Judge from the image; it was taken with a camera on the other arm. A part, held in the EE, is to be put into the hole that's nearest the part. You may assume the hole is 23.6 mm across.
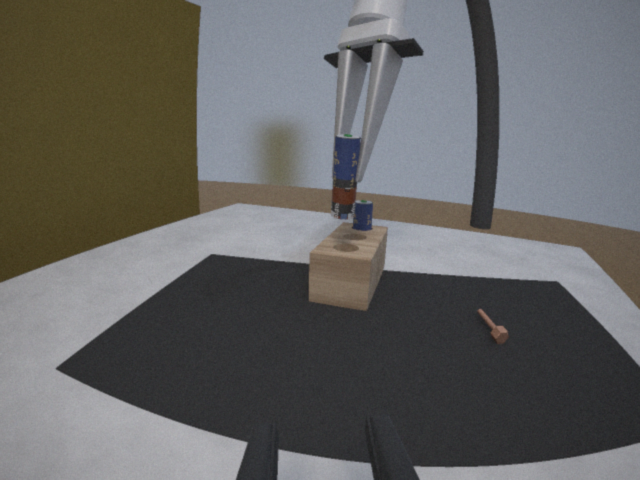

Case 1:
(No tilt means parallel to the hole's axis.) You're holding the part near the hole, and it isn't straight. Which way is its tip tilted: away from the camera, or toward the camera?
away

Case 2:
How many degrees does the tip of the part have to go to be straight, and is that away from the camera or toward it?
8°, toward the camera

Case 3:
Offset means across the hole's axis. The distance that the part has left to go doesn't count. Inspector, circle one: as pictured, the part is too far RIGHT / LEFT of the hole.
Left

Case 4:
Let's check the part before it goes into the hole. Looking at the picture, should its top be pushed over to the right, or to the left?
Left

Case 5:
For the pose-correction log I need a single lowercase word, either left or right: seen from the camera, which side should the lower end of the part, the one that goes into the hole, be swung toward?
right

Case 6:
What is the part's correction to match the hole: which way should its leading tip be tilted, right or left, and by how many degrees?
Right, 2 degrees
